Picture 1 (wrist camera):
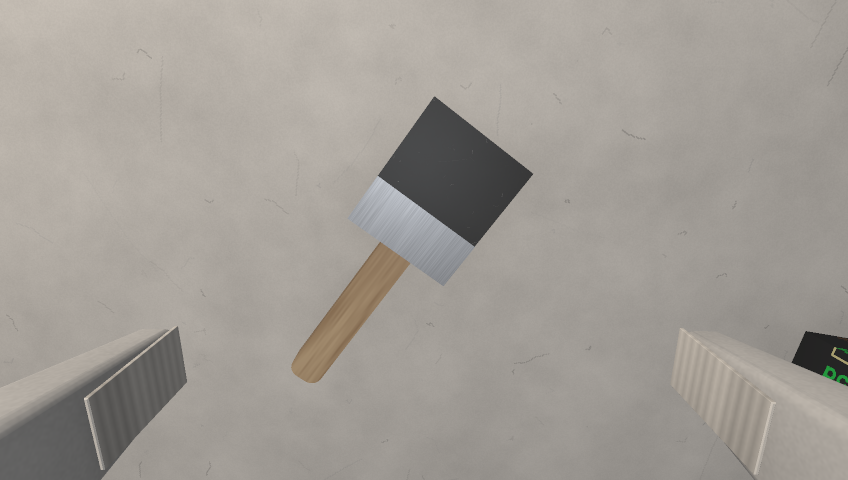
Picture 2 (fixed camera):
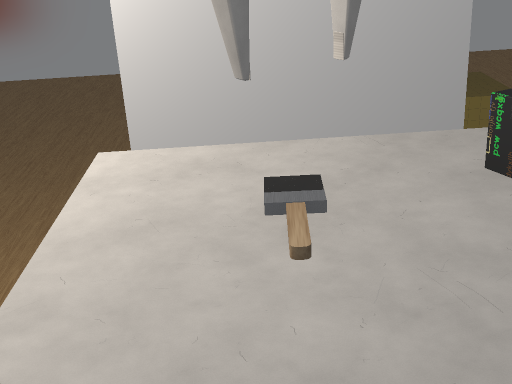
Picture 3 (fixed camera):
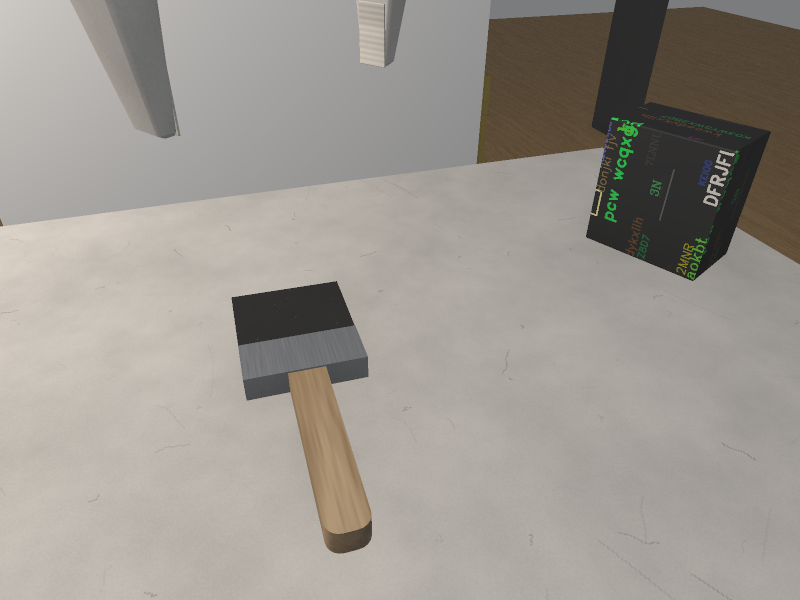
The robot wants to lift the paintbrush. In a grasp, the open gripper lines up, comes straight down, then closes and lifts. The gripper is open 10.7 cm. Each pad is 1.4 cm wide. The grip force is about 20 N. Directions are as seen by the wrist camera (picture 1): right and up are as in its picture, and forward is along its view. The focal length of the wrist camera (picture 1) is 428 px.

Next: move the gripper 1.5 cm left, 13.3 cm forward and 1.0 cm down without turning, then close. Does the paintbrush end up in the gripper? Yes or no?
Yes

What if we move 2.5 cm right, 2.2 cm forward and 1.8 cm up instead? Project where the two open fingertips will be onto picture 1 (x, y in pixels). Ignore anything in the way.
(321, 266) and (719, 267)

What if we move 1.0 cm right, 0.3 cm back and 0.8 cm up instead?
(225, 318) and (731, 320)
